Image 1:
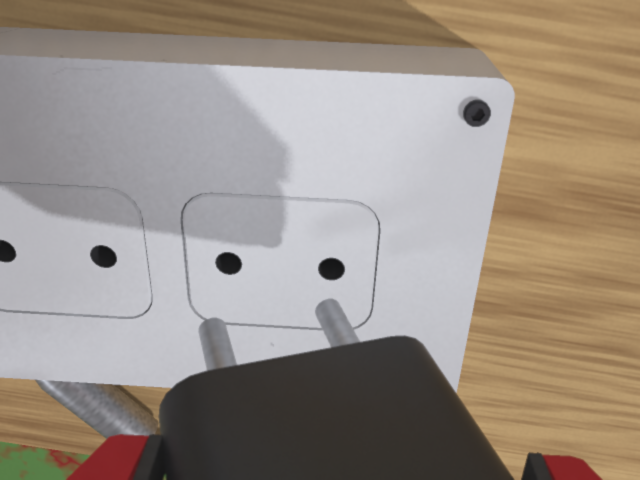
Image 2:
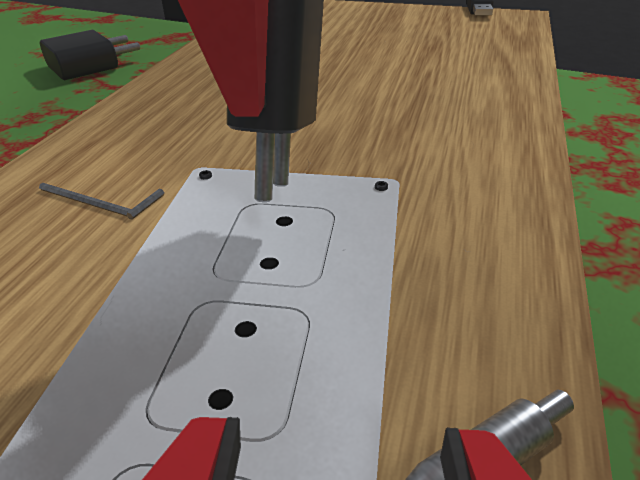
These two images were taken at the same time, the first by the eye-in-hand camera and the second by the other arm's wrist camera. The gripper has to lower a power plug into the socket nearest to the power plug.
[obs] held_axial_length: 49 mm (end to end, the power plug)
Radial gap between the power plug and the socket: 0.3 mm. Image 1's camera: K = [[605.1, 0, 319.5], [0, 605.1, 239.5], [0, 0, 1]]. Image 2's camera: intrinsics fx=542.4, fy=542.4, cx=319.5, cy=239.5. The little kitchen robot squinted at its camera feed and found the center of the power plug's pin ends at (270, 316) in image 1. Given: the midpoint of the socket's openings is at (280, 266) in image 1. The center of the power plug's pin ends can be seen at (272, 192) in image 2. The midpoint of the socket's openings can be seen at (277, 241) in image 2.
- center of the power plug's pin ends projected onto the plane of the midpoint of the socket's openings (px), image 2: (276, 240)
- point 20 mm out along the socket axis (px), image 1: (266, 334)
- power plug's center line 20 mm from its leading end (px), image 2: (275, 112)
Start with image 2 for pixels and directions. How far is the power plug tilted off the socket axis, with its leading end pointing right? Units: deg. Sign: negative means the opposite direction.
-7
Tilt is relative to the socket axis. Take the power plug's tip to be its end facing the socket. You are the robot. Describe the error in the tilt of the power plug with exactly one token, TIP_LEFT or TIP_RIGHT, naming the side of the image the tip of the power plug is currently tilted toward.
TIP_LEFT
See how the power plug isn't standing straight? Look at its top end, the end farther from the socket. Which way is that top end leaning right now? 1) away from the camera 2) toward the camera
1
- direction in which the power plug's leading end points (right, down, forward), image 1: [-0.30, -0.51, 0.80]
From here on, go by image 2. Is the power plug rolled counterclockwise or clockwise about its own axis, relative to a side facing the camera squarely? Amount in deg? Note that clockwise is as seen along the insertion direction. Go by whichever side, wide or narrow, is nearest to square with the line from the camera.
13° clockwise
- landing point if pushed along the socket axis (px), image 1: (280, 265)
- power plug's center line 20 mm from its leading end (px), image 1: (305, 408)
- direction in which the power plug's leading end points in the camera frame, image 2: [-0.07, 0.95, 0.30]
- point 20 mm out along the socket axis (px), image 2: (271, 178)
